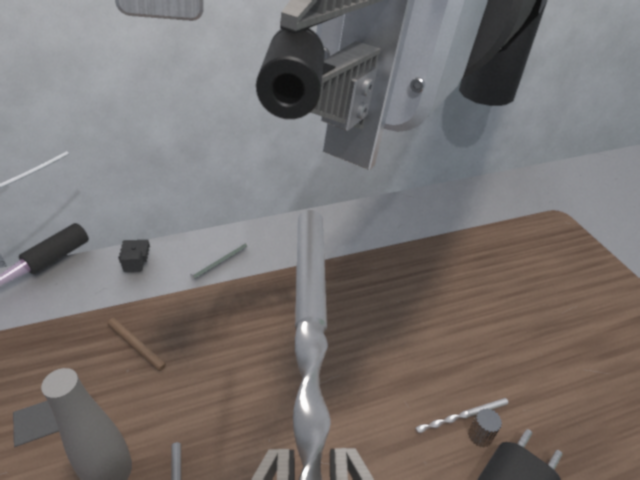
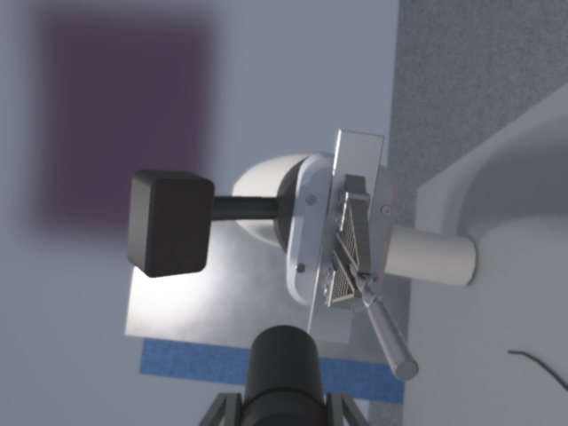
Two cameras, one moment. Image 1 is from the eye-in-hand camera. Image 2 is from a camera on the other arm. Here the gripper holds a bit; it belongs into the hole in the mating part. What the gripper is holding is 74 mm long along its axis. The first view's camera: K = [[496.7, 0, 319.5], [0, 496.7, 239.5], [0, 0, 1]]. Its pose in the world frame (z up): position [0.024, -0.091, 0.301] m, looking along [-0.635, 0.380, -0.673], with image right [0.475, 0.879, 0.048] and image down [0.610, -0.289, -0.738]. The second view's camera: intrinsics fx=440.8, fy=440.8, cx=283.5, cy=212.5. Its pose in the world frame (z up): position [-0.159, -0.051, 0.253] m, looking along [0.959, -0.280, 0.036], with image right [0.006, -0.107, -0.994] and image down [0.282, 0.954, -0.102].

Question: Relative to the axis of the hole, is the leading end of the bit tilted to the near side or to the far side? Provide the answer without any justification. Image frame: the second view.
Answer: Near side
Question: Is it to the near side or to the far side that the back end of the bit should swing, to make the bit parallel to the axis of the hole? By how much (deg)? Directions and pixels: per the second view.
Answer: Near side, 4°
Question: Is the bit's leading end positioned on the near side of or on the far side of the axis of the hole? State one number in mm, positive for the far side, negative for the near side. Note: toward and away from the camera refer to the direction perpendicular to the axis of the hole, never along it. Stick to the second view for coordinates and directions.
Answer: 15.0
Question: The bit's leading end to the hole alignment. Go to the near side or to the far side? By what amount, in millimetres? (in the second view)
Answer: Near side, 15.0 mm
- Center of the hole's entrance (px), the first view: x=287, y=90
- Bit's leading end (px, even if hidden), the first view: x=310, y=218
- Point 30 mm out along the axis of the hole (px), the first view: x=270, y=161
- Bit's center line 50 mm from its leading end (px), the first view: x=311, y=412
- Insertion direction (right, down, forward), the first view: [0.04, -0.63, 0.78]
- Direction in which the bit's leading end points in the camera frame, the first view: [-0.02, -0.64, 0.76]
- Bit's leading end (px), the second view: x=406, y=370
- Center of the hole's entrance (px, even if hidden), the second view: x=283, y=354
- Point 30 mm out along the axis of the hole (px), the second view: x=283, y=290
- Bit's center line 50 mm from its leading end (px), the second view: x=367, y=289
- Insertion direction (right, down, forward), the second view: [0.00, 0.26, -0.97]
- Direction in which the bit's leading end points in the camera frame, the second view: [-0.01, 0.19, -0.98]
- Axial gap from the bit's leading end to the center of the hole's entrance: 7.0 mm
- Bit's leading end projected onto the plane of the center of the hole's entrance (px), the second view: x=415, y=391
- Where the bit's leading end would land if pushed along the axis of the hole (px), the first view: x=312, y=201
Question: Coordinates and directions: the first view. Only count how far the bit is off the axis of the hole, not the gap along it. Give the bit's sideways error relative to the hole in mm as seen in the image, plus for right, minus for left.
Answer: +9.2 mm
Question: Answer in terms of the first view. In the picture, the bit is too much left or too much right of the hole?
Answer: Too much right
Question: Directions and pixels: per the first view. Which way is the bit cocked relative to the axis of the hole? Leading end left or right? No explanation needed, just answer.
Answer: Left
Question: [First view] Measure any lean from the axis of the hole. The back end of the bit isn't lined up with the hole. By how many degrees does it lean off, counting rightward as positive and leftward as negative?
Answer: +4°
